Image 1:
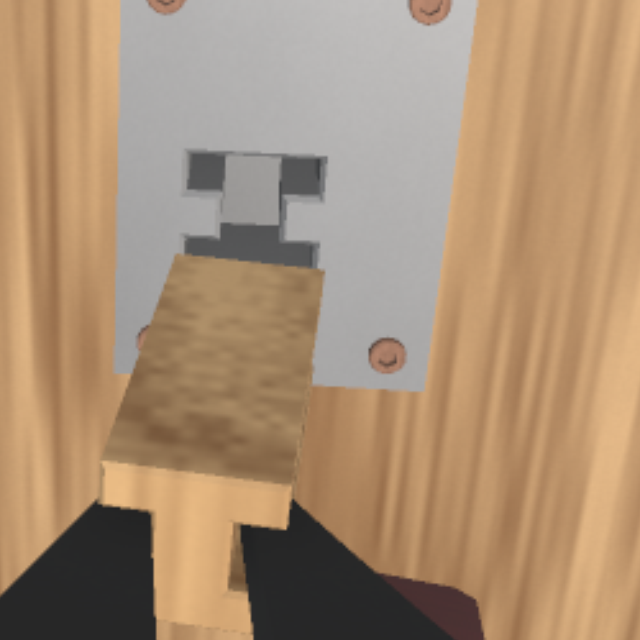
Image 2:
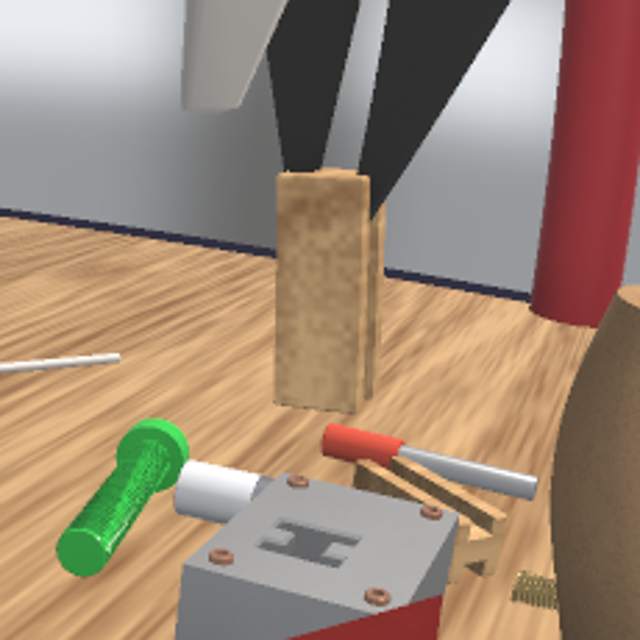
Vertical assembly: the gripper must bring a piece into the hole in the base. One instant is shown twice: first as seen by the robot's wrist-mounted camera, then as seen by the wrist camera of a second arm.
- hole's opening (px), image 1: (250, 219)
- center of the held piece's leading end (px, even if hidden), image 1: (244, 325)
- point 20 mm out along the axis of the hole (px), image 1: (247, 288)
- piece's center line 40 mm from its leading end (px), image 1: (193, 533)
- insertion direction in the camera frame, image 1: [0.10, -0.49, 0.86]
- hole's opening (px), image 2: (308, 541)
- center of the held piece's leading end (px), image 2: (327, 399)
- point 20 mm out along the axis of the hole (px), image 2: (321, 446)
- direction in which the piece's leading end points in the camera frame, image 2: [0.02, 0.97, 0.26]
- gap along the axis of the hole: 29 mm
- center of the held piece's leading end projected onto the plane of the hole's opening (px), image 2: (307, 541)
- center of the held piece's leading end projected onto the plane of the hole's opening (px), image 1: (249, 219)
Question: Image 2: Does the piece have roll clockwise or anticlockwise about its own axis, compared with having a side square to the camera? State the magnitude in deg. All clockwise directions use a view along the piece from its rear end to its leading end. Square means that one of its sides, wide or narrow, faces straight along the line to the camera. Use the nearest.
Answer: clockwise, 17°
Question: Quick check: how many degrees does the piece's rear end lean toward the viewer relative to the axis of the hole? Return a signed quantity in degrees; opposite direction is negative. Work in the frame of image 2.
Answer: -1
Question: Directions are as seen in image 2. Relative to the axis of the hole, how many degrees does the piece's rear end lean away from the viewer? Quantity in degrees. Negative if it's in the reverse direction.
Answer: +1
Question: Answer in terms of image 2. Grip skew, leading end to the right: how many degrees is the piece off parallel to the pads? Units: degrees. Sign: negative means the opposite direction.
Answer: +10
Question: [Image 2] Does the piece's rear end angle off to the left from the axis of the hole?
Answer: yes
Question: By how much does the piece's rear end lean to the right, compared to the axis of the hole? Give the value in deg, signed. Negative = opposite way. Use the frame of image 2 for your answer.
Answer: -5
